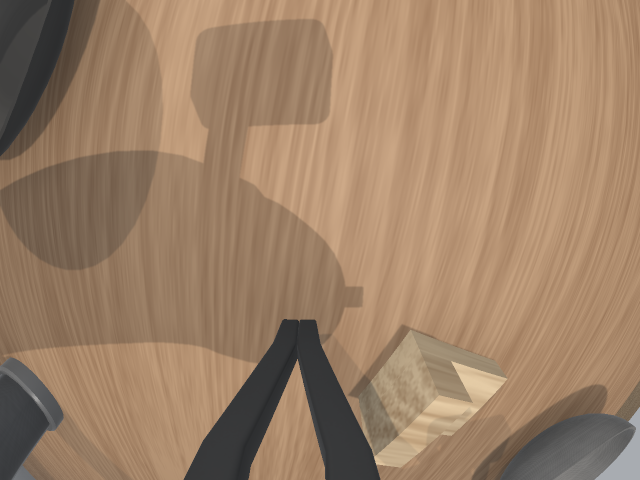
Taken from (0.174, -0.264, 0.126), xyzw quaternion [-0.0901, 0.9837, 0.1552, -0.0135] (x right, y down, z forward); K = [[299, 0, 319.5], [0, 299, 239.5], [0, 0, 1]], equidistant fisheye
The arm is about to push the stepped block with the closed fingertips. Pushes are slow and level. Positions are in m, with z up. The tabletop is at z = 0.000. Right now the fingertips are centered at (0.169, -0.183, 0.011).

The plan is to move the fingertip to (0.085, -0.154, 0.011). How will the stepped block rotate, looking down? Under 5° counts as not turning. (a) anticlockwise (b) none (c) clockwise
c
